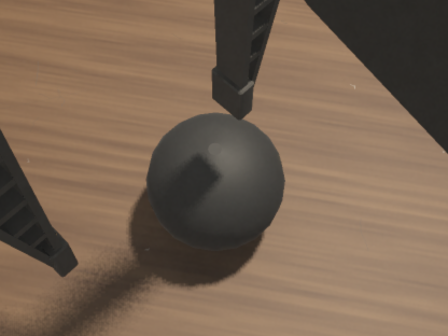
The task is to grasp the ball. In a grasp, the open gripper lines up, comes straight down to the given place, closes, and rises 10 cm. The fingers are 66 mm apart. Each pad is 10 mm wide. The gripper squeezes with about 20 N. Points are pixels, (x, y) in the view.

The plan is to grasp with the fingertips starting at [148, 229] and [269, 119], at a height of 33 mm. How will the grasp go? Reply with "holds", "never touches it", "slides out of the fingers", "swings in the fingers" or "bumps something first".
holds
